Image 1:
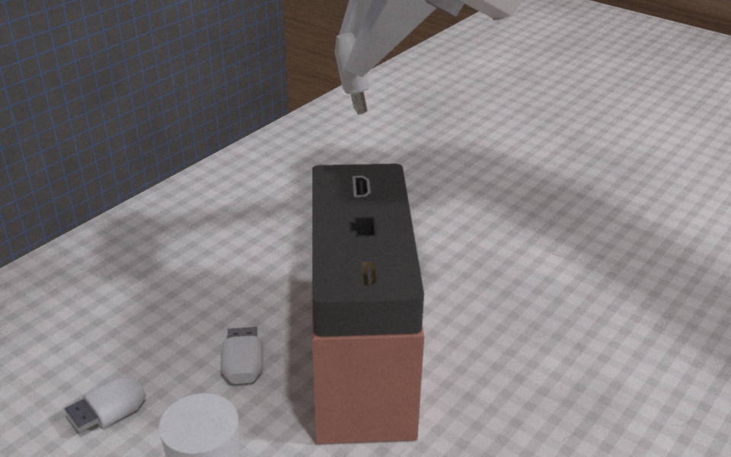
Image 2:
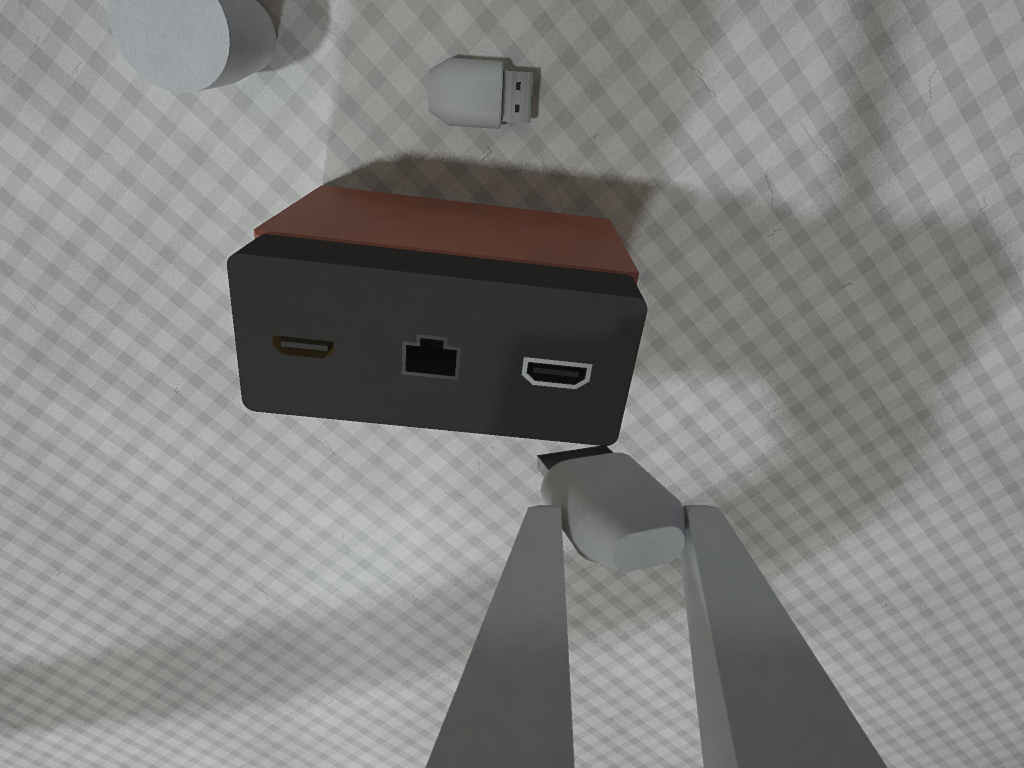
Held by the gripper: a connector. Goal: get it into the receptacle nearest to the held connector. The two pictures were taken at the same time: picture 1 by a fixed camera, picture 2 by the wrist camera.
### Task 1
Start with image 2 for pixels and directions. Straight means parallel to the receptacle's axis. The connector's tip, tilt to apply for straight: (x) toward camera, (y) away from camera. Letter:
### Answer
x

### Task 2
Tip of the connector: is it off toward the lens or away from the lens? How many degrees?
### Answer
Away from the lens, 7°

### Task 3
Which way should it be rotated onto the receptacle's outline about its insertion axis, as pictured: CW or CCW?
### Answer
CW

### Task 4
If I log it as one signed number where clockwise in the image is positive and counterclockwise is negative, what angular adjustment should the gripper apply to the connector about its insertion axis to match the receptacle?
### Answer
6°

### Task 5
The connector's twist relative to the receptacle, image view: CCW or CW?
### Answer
CCW

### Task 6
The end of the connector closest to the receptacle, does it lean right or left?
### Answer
It leans left.

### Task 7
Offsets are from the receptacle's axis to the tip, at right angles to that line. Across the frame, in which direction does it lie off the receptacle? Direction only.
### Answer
right

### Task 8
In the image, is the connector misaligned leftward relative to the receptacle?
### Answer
No

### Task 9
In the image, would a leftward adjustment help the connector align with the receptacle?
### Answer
Yes
